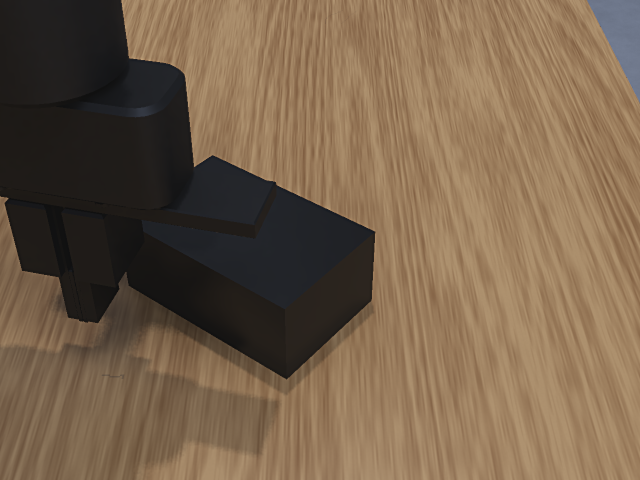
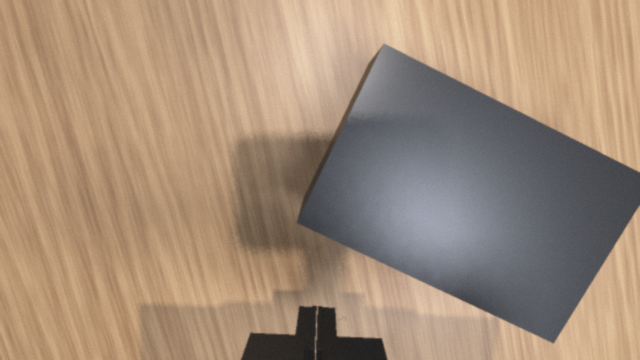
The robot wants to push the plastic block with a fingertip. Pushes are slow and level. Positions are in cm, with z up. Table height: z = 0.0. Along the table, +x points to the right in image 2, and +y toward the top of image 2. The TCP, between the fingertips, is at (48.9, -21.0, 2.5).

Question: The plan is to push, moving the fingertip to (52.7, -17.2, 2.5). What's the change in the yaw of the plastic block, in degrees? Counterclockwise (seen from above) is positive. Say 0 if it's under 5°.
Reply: 0

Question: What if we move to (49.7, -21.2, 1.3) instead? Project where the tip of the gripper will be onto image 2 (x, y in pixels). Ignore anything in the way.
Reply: (340, 320)
